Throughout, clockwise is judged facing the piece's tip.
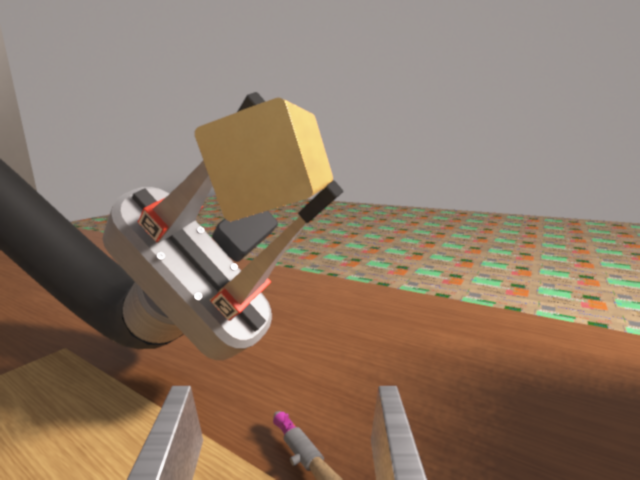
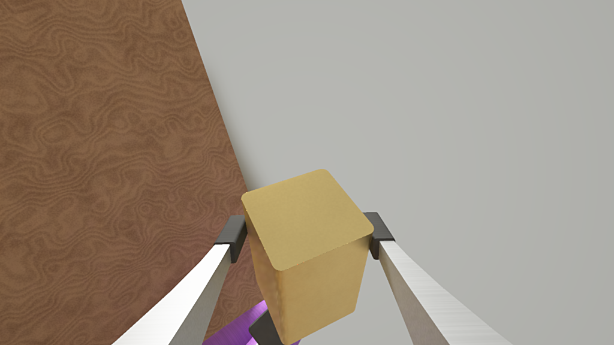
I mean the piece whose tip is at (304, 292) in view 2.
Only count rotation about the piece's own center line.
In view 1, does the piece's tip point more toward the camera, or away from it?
Toward
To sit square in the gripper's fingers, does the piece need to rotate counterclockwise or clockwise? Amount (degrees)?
25° counterclockwise
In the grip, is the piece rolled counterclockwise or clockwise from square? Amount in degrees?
25° clockwise
